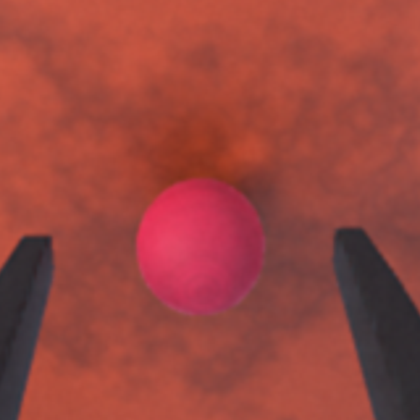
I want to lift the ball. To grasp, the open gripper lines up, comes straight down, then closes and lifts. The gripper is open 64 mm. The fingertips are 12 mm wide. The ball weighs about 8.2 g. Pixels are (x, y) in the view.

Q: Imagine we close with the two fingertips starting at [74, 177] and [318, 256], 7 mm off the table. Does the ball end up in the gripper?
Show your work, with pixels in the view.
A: Way in: clear.
The fingers overlap it by 23 mm from their tips.
Width at the pads: 29 mm
Once gripped, the pads press on it head-on.
Weight: about 8.2 g
Center of mass: [201, 244], 1 mm horizontally from the middle of where it's gripped
The pads can hold that.
Answer: Yes.
